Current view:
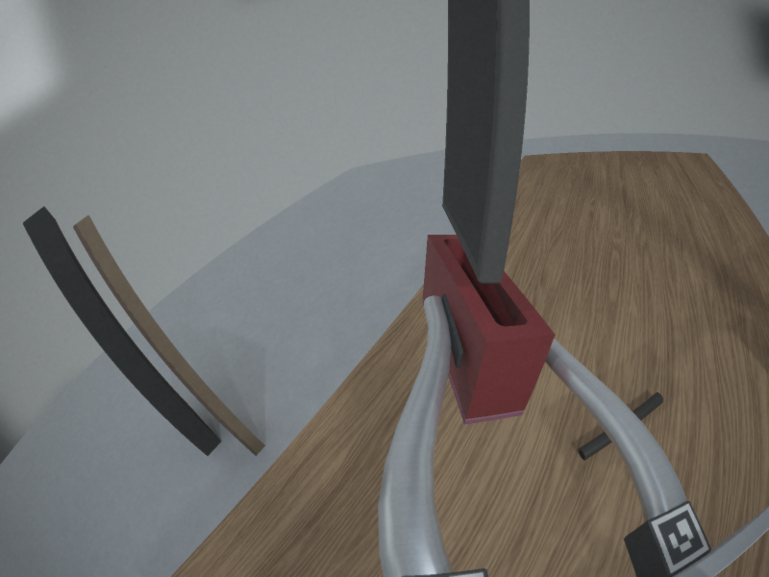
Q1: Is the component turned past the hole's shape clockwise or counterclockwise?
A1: clockwise

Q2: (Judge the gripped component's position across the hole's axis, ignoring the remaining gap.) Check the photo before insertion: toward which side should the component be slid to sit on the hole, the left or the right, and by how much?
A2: The right, 7.0 mm

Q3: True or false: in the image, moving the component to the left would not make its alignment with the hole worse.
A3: False

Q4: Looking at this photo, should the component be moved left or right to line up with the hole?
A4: It should be moved right.

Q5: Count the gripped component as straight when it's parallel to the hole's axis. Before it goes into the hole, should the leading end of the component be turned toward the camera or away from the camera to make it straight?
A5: toward
